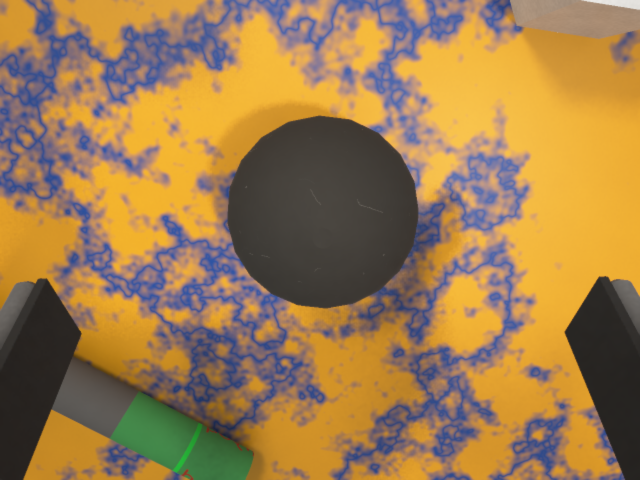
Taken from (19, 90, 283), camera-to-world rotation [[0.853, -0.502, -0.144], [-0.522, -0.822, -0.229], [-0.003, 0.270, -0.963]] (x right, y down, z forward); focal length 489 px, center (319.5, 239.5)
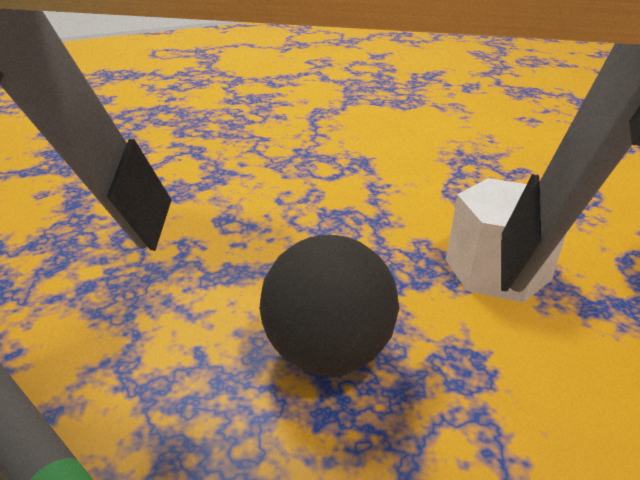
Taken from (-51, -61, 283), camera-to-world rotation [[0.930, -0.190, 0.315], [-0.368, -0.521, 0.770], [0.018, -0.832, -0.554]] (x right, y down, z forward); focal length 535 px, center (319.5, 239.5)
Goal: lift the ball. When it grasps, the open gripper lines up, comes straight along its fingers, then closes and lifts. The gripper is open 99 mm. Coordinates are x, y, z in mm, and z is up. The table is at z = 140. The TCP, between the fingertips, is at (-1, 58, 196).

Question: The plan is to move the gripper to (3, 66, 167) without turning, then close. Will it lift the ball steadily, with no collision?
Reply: Yes.

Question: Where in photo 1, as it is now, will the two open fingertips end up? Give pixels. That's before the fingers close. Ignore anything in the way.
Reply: (114, 226) and (519, 224)

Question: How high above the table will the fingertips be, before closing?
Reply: 27 mm
